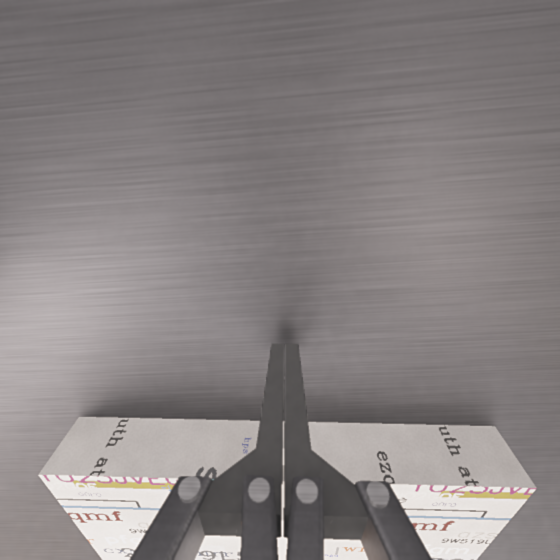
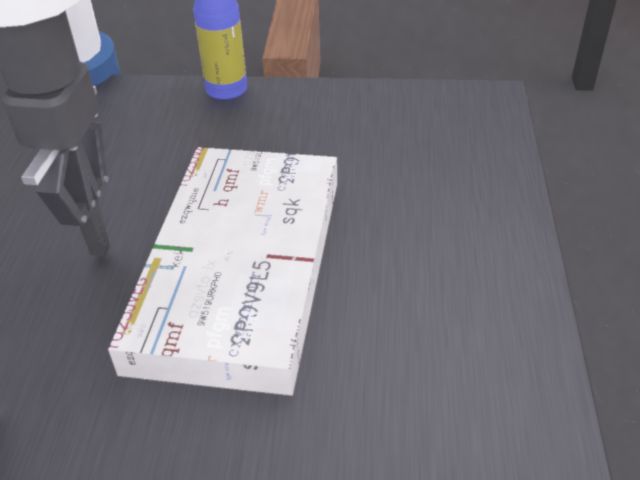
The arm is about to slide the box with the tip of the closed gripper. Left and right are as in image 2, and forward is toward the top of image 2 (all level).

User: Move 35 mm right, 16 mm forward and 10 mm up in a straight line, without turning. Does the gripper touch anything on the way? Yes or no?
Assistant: No
